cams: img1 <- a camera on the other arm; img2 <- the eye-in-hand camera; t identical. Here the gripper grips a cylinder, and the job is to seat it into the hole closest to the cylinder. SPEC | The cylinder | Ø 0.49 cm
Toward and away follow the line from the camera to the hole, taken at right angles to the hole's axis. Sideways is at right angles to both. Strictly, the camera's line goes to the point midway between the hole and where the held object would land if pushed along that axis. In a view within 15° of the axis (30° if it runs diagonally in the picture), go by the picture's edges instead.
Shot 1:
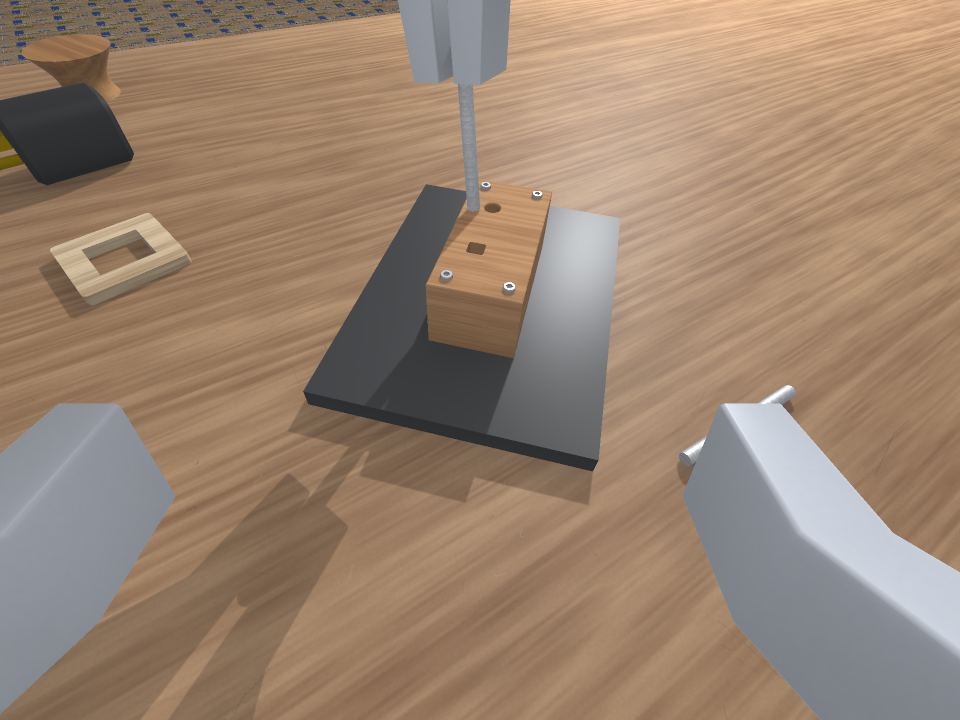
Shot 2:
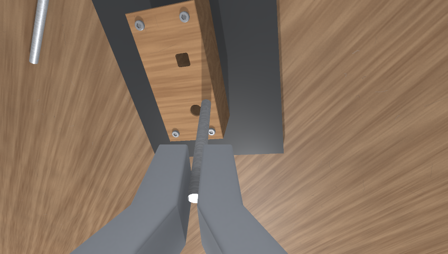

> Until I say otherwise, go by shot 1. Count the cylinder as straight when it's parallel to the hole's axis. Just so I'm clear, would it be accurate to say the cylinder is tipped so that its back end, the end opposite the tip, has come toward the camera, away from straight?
No

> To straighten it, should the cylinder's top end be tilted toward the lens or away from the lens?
Toward the lens, 9 degrees.

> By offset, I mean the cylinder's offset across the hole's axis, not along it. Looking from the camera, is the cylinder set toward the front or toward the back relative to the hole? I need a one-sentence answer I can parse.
It is set toward the front.

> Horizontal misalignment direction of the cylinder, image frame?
left

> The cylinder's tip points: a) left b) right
b

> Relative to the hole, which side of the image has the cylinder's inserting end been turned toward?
Right
